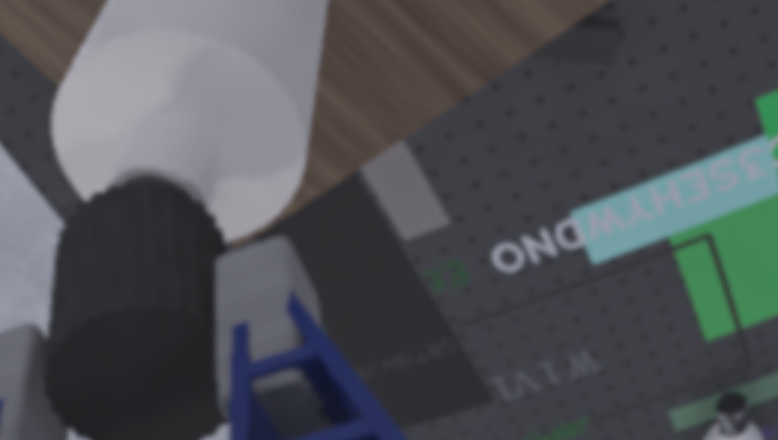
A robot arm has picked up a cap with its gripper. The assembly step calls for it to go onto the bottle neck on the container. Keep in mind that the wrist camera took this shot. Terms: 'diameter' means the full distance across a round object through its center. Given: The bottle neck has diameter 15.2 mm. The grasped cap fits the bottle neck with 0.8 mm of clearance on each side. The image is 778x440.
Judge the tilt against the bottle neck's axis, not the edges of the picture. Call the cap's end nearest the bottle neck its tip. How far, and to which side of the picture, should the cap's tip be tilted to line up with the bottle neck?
11° to the right
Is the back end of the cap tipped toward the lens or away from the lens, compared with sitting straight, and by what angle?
Toward the lens, 10°
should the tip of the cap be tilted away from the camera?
no
